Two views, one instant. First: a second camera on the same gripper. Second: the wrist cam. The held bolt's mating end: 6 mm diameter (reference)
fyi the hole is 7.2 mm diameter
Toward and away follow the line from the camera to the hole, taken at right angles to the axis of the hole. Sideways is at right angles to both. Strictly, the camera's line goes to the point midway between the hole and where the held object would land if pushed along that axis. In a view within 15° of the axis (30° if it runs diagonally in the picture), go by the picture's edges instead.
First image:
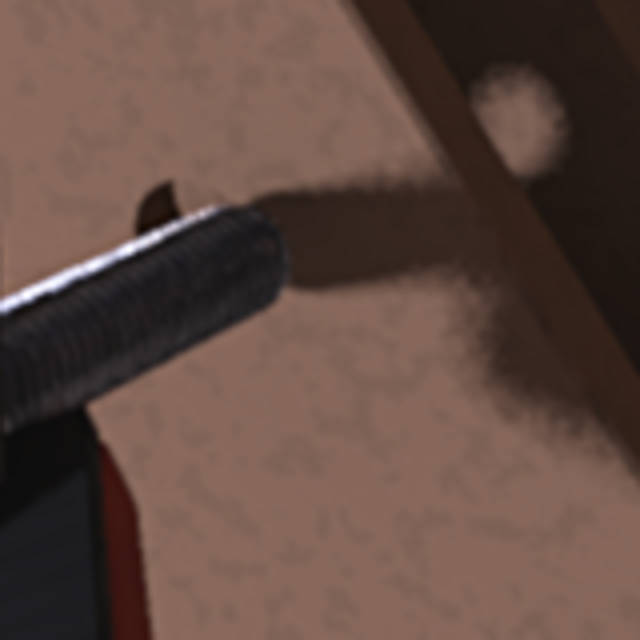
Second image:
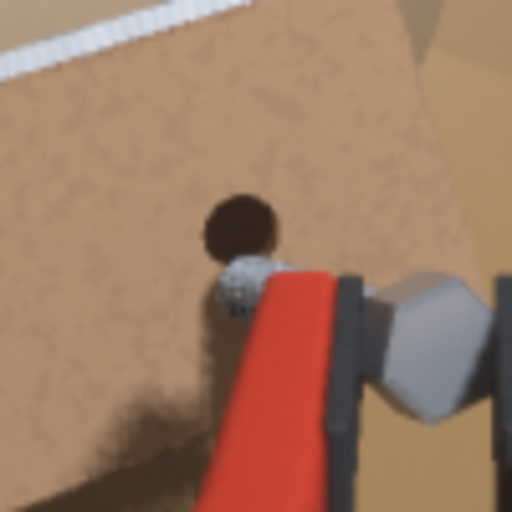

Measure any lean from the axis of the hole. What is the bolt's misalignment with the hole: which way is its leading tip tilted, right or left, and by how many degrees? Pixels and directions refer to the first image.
Right, 11.5 degrees

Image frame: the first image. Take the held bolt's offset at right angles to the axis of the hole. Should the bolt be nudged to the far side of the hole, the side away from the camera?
Yes

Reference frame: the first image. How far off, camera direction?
3.8 mm too close to the camera.

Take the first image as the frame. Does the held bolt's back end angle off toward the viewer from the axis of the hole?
Yes
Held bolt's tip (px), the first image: [244, 257]
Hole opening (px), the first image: [193, 240]
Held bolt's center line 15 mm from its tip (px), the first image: [101, 327]
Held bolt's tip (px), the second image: [247, 287]
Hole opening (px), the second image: [241, 233]
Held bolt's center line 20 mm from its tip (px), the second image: [339, 317]
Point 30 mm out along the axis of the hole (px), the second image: [292, 274]
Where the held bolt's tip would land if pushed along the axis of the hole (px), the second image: [242, 283]
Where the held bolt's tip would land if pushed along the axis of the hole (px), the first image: [266, 232]
